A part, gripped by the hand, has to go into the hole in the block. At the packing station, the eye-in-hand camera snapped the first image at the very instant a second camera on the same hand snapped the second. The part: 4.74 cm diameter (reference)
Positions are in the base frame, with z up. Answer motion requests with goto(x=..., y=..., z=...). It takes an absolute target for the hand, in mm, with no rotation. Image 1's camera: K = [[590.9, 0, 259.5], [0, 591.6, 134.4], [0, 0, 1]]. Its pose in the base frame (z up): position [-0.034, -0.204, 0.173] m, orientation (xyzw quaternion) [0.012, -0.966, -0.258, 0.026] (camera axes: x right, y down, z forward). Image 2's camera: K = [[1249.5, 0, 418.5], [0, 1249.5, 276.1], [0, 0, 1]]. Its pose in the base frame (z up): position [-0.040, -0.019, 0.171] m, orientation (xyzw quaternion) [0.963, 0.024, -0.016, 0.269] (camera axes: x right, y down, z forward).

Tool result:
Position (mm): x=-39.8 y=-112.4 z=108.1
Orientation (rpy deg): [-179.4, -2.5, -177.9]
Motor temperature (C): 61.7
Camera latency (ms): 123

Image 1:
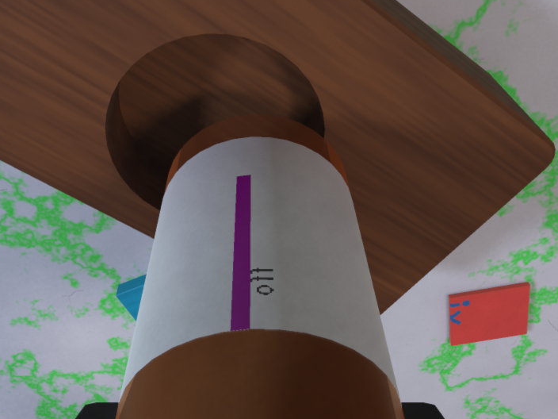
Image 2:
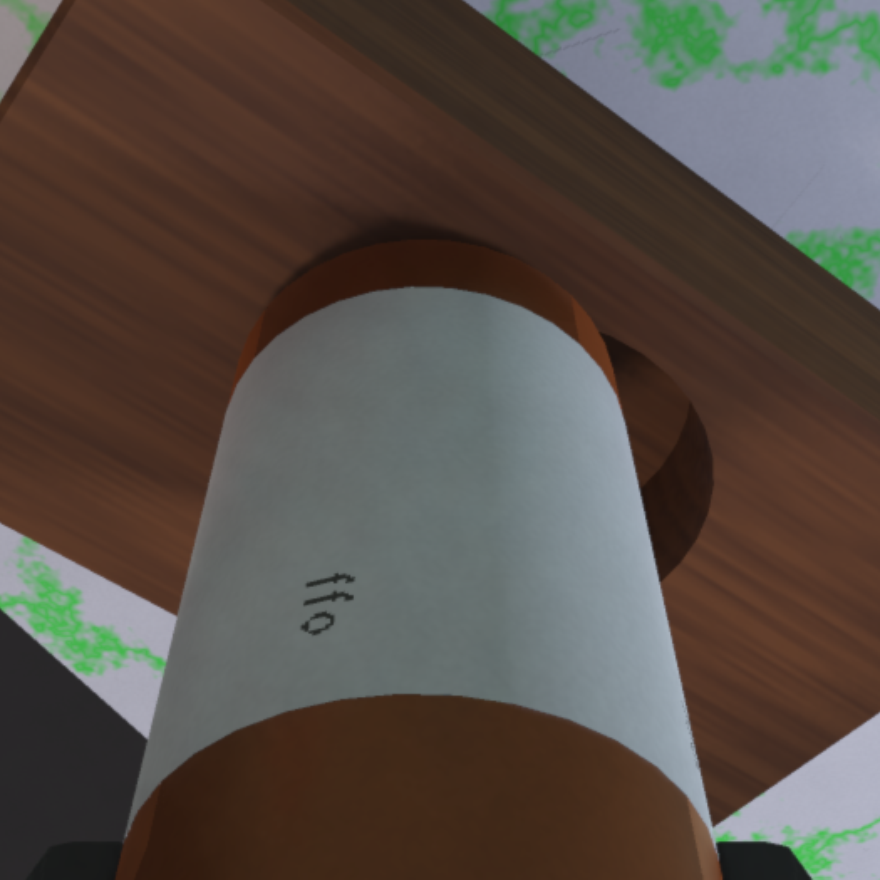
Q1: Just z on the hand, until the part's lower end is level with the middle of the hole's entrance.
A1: goto(x=-39.8, y=-112.4, z=107.2)

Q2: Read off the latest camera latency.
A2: 123 ms

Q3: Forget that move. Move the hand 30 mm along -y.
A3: goto(x=-39.8, y=-142.4, z=108.1)
